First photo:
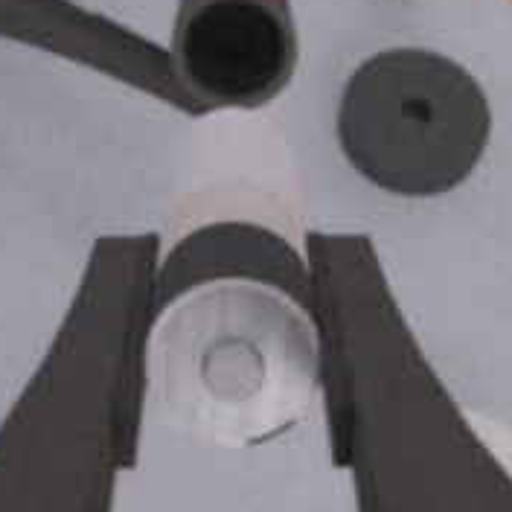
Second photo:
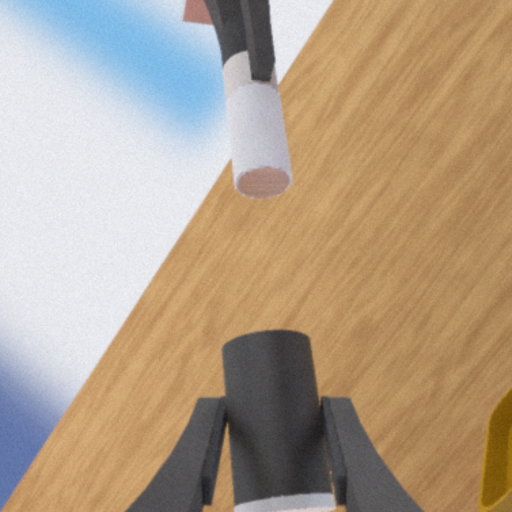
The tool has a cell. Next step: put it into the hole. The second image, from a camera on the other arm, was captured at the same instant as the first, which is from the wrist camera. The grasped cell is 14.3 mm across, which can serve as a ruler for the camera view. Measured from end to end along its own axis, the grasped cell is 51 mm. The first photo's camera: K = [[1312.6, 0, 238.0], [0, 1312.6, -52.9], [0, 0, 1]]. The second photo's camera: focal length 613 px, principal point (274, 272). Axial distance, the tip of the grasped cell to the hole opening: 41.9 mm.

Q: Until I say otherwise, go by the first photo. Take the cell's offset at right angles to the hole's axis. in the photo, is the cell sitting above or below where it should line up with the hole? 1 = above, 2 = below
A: 2

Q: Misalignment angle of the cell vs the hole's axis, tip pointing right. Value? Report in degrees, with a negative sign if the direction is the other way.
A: 0
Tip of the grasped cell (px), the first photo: (232, 166)
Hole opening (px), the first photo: (234, 50)
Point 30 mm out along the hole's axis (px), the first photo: (234, 105)
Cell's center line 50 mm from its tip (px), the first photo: (233, 366)
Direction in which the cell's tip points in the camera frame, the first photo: [-0.01, -0.16, 0.99]
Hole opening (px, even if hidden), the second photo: (266, 346)
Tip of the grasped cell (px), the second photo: (263, 183)
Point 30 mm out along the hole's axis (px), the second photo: (252, 225)
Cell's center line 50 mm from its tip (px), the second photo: (244, 35)
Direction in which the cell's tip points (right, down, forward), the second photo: [0.11, 0.89, -0.44]
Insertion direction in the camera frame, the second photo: [0.11, 0.89, -0.44]
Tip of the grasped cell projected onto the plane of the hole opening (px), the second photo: (284, 345)
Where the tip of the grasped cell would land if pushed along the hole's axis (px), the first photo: (231, 76)

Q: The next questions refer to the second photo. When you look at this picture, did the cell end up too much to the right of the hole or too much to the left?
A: right

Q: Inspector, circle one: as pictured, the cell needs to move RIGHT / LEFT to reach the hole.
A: Left
